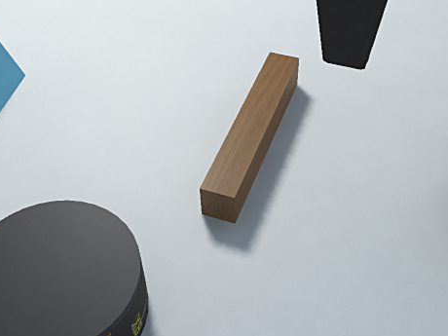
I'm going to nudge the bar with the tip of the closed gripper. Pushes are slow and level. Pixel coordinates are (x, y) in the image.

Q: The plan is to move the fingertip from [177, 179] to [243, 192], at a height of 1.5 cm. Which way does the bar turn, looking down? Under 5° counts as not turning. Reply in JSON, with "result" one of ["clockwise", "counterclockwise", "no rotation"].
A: {"result": "counterclockwise"}
